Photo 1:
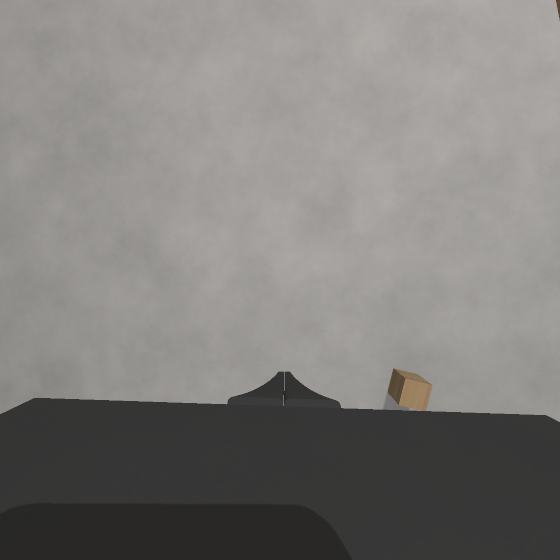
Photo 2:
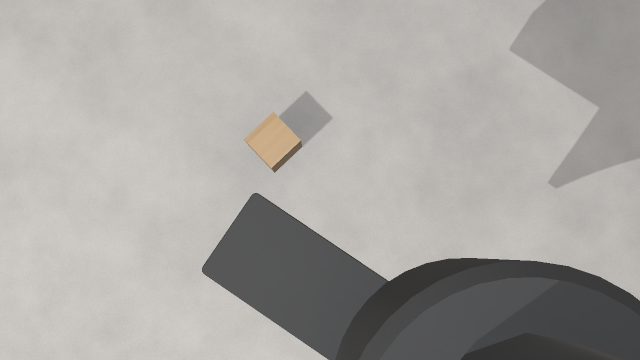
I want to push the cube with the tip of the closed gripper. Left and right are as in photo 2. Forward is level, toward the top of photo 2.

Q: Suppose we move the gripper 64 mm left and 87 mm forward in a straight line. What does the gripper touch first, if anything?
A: Nothing
